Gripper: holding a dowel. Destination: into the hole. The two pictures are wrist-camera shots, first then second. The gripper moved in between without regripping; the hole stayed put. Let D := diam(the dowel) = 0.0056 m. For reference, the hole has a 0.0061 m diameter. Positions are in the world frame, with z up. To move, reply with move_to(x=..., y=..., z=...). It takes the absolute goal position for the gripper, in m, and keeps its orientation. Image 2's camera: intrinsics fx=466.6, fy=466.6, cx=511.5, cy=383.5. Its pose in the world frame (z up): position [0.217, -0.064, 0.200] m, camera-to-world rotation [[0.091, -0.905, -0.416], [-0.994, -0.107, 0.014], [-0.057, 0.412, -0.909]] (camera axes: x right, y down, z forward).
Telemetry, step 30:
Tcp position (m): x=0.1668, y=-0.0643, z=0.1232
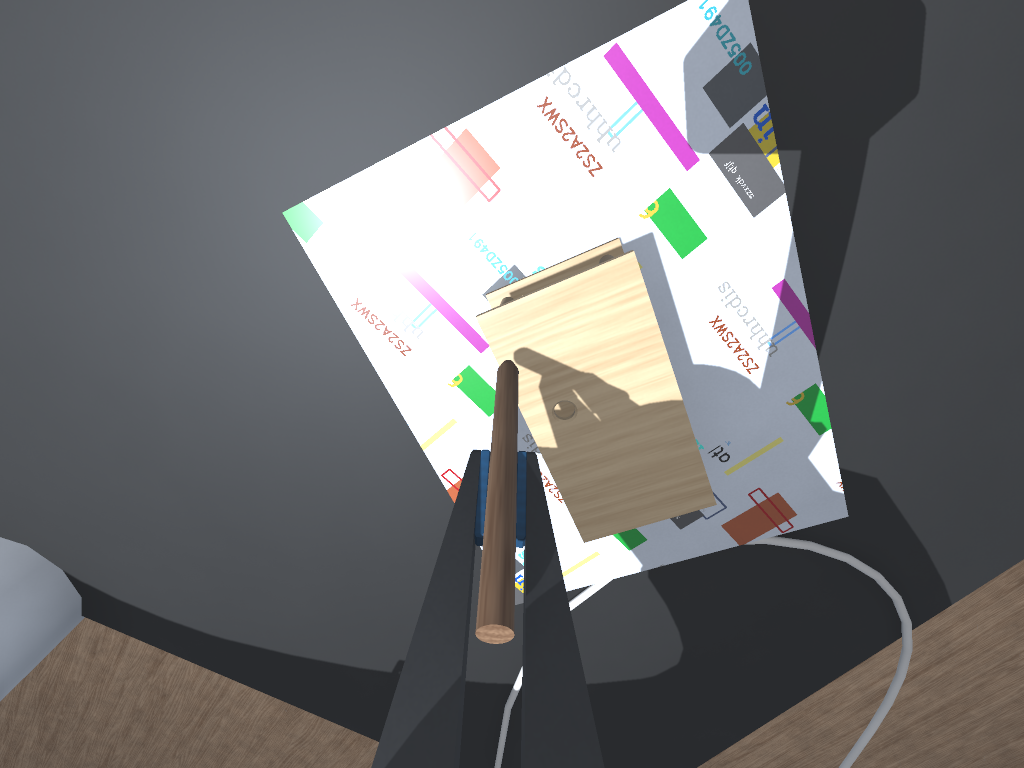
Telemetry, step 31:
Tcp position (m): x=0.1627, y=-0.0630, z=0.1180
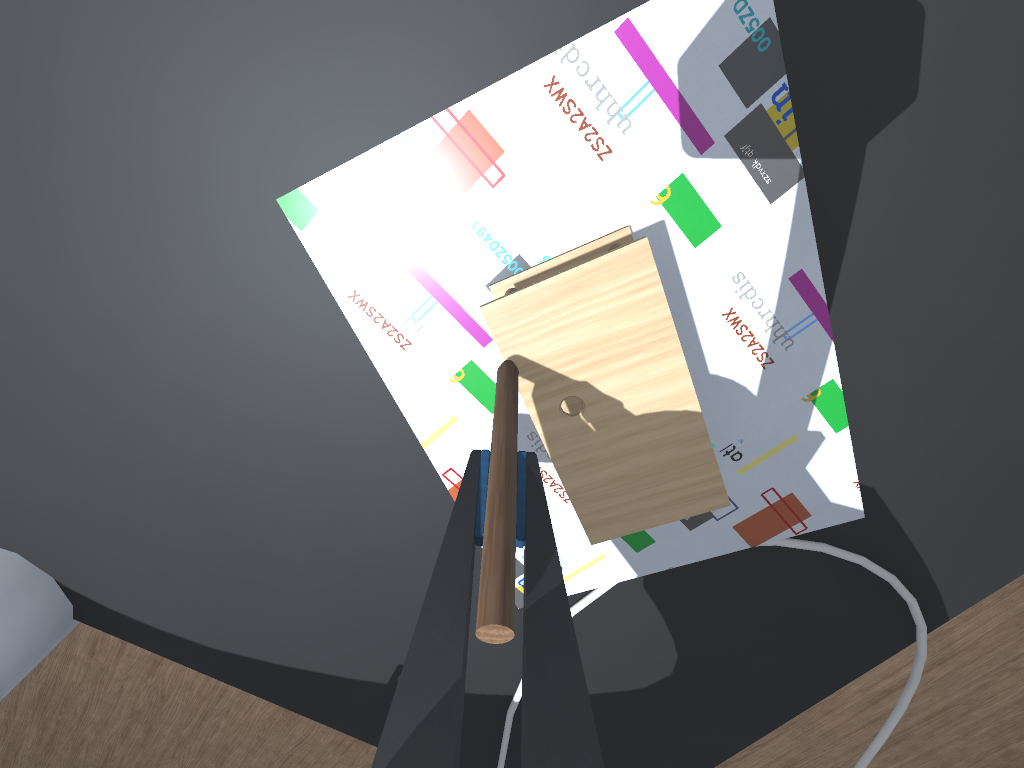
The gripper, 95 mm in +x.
move_to(x=0.2577, y=-0.0630, z=0.1180)
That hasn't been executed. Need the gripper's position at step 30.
x=0.1668, y=-0.0643, z=0.1232
